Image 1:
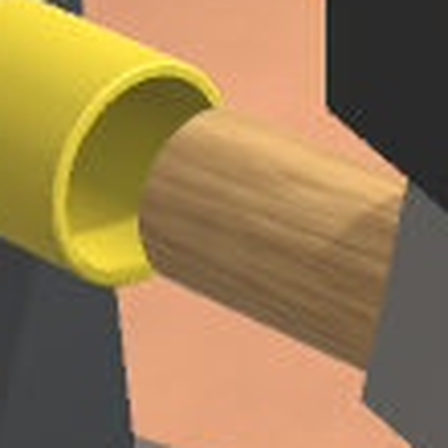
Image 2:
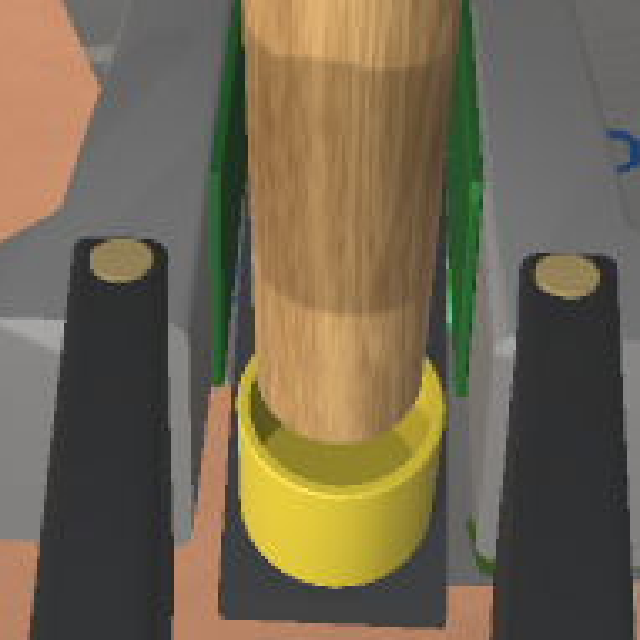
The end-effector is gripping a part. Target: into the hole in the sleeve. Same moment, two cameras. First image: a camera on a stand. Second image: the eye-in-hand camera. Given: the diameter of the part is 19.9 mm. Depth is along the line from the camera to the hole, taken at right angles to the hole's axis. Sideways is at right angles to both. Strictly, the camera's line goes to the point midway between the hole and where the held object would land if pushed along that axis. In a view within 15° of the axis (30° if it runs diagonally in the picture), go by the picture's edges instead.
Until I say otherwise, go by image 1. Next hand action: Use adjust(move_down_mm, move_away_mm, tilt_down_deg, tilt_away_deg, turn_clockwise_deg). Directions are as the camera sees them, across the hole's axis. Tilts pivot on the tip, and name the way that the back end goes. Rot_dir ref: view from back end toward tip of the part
adjust(0.9, 0.3, 0, 0, 0)
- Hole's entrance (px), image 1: (144, 175)
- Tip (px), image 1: (207, 195)
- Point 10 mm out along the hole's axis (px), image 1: (206, 203)
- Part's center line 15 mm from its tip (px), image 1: (304, 238)
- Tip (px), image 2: (339, 368)
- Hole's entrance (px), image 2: (340, 402)
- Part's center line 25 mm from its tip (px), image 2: (343, 253)
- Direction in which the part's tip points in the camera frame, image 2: [0.02, 0.58, 0.82]
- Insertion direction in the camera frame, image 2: [0.01, 0.58, 0.82]
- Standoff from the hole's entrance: 9.9 mm
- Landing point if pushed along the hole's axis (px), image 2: (337, 408)
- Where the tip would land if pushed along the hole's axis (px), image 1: (146, 167)
